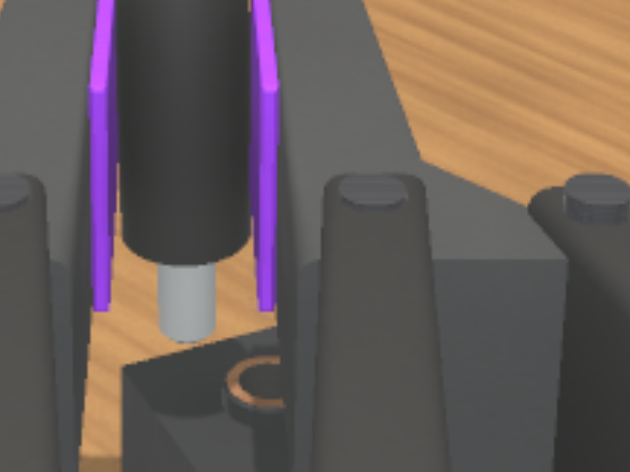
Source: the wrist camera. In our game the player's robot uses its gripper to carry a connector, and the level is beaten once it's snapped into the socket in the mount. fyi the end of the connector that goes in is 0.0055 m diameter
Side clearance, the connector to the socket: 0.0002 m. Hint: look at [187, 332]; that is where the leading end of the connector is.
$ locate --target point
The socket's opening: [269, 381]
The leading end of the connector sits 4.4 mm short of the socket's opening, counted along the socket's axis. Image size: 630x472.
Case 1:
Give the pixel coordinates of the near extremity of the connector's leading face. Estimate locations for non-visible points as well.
[187, 344]
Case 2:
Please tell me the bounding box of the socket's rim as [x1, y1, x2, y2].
[238, 363, 300, 399]
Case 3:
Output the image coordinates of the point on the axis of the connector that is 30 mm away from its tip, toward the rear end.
[182, 46]
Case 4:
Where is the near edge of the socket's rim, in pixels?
[269, 399]
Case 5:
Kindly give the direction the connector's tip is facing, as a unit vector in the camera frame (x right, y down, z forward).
[0.02, 0.94, 0.33]
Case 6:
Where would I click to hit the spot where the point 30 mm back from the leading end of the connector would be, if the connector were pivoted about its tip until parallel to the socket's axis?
[187, 45]
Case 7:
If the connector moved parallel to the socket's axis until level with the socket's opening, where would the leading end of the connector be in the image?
[187, 372]
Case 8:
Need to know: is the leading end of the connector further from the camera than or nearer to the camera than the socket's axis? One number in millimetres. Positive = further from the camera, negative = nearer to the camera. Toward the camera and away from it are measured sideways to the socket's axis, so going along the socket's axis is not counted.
1.3
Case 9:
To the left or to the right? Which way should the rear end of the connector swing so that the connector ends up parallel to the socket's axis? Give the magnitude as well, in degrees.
Right, 1°
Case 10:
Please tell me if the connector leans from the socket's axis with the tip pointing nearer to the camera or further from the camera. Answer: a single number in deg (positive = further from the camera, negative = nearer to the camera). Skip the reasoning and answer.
1
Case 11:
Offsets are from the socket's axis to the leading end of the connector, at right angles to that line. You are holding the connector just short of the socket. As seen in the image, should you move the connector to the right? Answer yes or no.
Yes
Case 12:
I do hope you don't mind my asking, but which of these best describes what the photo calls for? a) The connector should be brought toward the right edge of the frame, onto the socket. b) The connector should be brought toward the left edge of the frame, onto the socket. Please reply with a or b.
a
